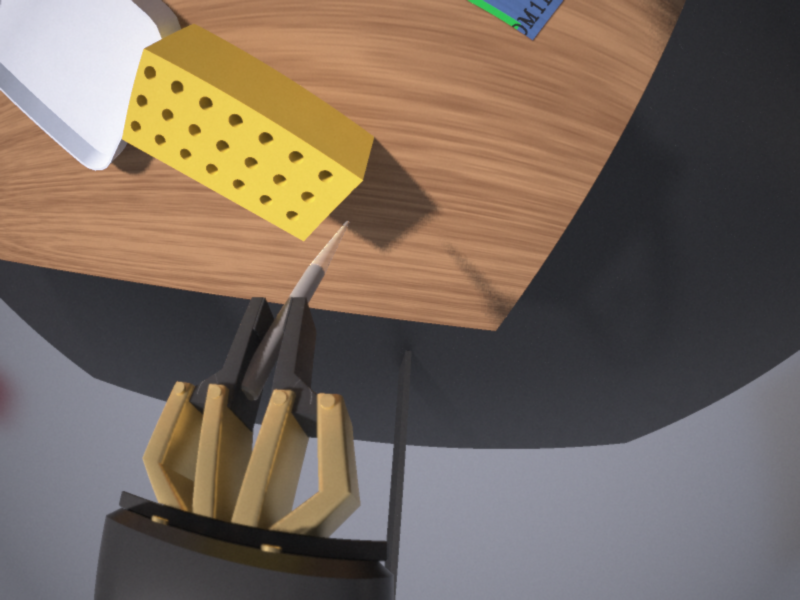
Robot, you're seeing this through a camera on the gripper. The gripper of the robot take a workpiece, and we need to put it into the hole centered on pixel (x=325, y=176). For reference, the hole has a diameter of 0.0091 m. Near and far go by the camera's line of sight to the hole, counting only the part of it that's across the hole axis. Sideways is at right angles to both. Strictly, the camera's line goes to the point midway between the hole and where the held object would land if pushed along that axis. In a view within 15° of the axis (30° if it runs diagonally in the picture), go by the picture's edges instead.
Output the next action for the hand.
Swing the workpiece's tail end 11.8 deg right and 9.3 deg to the far side, pivoting on its tip. Move the workpiece 20.6 mm left and 15.0 mm to the near side. Then push it straight in.
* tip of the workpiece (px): [347, 222]
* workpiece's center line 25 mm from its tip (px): [333, 245]
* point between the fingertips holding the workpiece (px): [285, 315]
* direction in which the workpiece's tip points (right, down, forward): [0.20, -0.66, 0.73]
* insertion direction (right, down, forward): [0.06, -0.82, 0.57]
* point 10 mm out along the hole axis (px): [321, 186]
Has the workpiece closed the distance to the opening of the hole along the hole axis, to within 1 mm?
no
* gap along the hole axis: 16.4 mm
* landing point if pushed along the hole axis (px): [352, 204]
